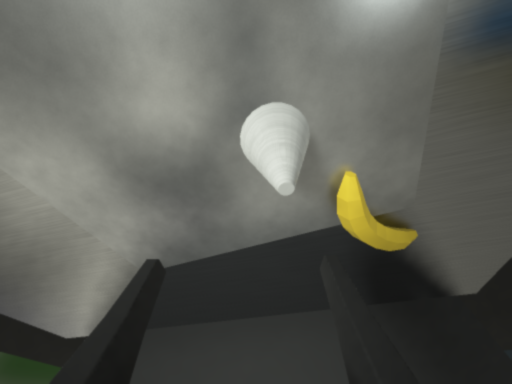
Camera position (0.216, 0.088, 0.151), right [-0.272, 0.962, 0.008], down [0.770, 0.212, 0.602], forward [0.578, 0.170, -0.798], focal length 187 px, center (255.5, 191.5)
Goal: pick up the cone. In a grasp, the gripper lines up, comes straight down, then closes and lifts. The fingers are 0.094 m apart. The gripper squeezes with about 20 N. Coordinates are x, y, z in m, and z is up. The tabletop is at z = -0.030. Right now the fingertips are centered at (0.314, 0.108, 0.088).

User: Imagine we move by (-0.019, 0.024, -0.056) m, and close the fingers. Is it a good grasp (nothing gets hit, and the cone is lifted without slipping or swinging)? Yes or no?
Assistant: No

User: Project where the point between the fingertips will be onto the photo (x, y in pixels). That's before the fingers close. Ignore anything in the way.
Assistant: (281, 190)

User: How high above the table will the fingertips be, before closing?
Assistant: 0.062 m

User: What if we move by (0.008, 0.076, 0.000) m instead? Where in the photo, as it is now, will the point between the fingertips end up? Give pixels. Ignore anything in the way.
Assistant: (347, 286)

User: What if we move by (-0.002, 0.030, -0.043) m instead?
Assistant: (282, 219)

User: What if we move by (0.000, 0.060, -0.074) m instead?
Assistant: (306, 202)

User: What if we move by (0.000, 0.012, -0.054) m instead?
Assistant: (258, 206)

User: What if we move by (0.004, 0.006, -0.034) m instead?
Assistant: (251, 227)

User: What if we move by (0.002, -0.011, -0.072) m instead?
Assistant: (233, 189)

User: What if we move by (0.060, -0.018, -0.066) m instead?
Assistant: (215, 235)

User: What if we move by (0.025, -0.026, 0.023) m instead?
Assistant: (184, 319)
